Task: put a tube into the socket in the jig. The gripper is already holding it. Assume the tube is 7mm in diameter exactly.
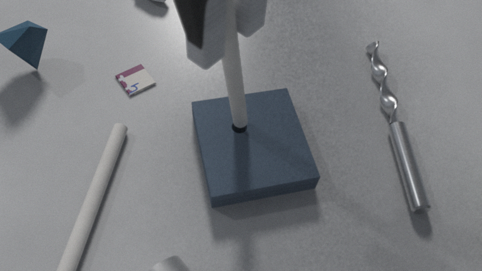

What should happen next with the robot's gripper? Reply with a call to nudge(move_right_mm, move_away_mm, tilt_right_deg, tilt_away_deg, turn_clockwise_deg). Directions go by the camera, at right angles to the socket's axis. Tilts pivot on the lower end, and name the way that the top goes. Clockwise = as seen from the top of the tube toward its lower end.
nudge(-0.3, -1.1, 6, 9, 0)
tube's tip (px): (240, 121)
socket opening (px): (239, 126)
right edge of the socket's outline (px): (247, 127)
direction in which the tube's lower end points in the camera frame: [0.07, 0.42, 0.91]
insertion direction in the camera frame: [-0.05, 0.56, 0.83]
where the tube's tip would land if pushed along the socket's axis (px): (240, 125)
